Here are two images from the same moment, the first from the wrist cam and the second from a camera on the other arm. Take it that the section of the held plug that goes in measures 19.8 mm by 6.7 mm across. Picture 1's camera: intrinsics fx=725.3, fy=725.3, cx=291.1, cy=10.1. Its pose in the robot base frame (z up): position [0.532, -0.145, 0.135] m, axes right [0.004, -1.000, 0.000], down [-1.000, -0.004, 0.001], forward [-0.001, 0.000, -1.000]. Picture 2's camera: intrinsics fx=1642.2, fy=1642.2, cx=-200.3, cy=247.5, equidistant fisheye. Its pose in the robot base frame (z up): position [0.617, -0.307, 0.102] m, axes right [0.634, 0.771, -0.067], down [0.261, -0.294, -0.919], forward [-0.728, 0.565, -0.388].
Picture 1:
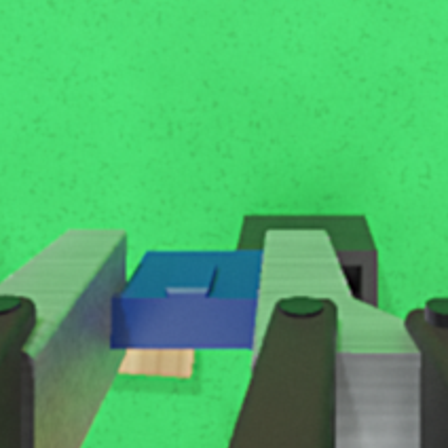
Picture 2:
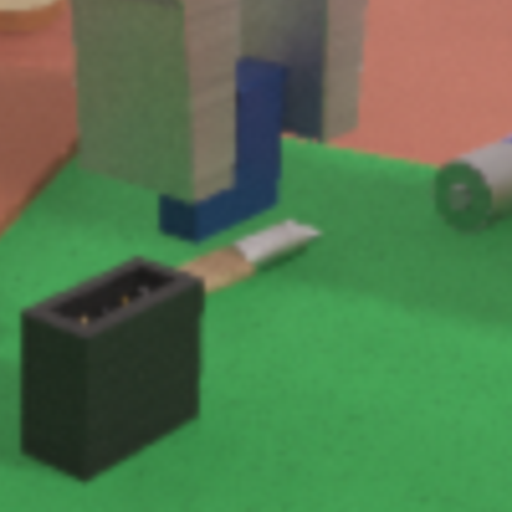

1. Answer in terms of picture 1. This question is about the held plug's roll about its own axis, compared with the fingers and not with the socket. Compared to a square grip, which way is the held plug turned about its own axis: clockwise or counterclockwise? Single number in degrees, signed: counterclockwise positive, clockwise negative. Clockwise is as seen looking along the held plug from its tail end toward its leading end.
0

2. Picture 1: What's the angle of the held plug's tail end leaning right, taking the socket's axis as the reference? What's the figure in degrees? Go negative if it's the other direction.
0

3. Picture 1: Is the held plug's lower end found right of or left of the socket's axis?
left

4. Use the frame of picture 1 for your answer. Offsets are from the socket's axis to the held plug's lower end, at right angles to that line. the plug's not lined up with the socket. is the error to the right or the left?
to the left

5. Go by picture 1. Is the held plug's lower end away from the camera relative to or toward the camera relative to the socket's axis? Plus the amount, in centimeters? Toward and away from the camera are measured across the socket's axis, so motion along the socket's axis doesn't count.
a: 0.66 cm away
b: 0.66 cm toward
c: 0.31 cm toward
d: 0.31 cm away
c

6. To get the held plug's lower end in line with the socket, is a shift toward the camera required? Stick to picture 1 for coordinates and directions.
no
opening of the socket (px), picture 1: (306, 284)
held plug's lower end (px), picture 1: (205, 269)
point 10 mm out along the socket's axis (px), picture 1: (307, 307)
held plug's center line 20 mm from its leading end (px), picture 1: (187, 320)
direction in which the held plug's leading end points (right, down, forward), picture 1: [0.00, 0.00, 1.00]
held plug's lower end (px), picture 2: (220, 219)
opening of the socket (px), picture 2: (114, 294)
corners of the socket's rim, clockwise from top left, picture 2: (47, 310), (140, 265), (178, 279), (85, 324)
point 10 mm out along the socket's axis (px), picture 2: (114, 227)
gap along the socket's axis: 0.73 cm
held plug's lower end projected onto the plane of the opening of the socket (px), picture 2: (218, 266)
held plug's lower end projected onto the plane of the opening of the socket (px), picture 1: (210, 255)

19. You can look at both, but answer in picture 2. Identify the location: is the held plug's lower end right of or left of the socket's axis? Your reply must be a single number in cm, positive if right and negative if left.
1.48

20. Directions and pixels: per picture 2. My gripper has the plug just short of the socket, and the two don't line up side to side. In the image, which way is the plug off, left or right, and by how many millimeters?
Right, 14.8 mm
